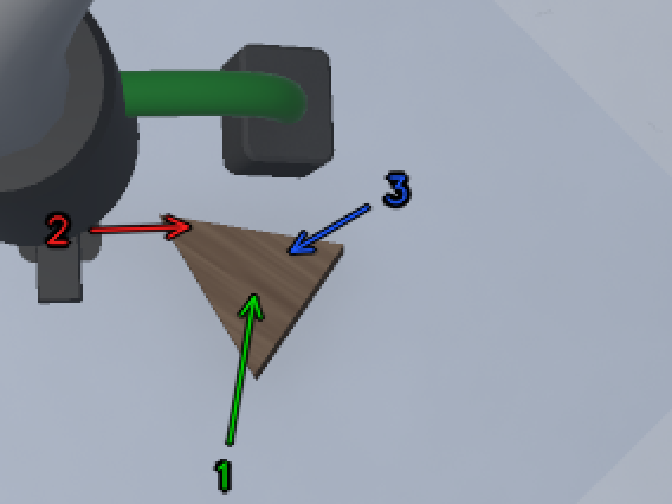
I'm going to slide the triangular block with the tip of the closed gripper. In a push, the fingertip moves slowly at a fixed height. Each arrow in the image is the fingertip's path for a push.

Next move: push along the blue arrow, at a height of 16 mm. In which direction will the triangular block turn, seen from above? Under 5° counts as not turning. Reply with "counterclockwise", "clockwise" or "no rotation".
clockwise
